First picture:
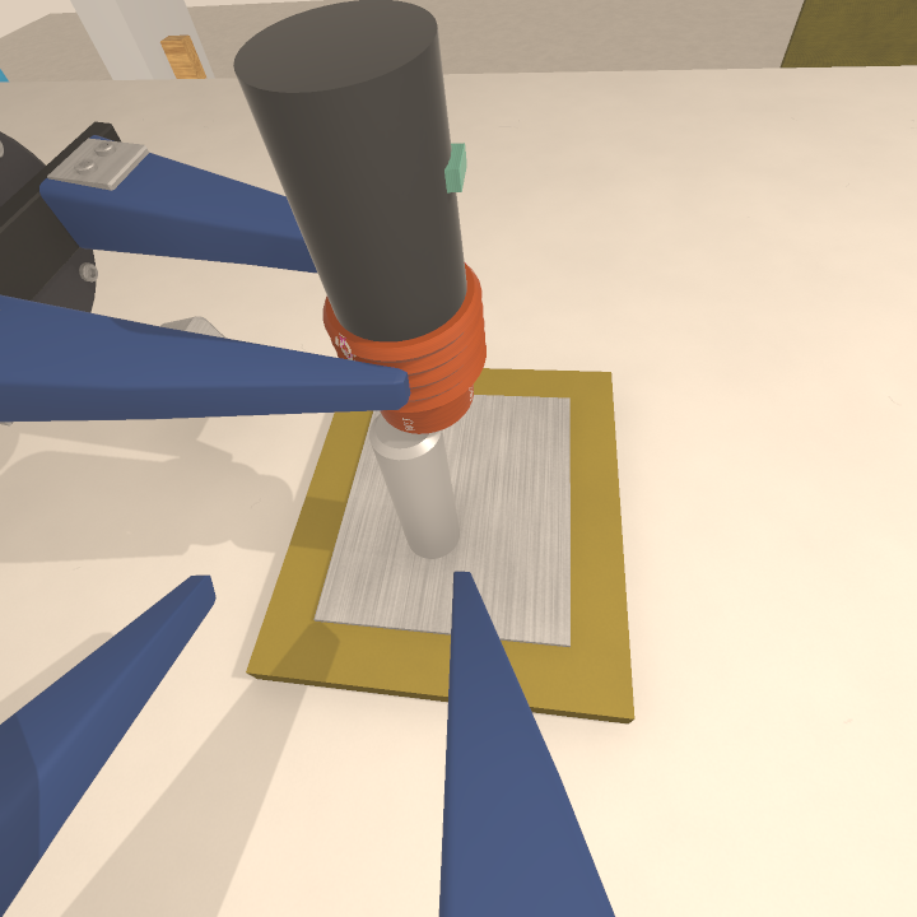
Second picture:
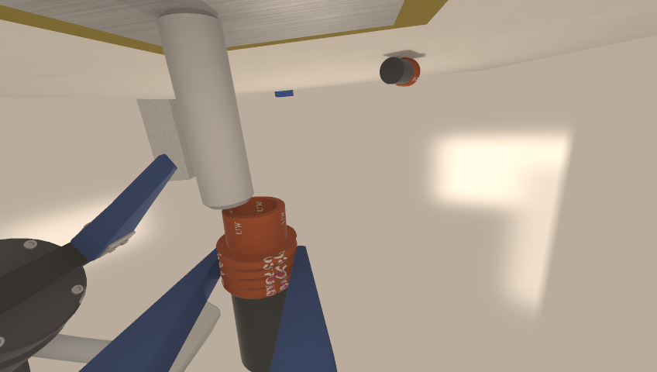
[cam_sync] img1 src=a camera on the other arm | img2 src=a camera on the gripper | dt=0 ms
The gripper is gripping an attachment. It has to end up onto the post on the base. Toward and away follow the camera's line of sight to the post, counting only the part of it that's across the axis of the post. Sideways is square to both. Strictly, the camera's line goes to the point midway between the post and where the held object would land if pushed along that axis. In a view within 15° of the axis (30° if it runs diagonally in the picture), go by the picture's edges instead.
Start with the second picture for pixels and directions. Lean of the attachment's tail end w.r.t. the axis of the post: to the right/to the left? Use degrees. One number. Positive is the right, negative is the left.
-4
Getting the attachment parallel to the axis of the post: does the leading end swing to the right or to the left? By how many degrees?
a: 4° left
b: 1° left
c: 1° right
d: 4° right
a
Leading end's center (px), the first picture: (425, 394)
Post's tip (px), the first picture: (404, 425)
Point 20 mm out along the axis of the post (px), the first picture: (388, 368)
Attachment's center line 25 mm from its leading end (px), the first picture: (406, 320)
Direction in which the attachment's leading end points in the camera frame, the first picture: [0.11, 0.52, 0.85]
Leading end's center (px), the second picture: (254, 206)
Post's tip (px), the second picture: (229, 202)
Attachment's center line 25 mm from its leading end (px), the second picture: (260, 260)
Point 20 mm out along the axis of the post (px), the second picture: (240, 248)
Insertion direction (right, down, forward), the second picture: [-0.09, -0.95, -0.30]
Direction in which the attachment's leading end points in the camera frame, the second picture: [-0.02, -0.95, -0.30]
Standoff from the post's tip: 0.0041 m
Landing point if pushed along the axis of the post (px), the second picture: (252, 196)
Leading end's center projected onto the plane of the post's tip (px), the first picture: (427, 405)
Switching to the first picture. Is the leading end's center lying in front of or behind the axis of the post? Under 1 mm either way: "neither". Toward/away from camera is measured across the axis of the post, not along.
Behind
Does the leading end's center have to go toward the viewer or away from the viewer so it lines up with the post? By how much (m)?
0.0048 m toward
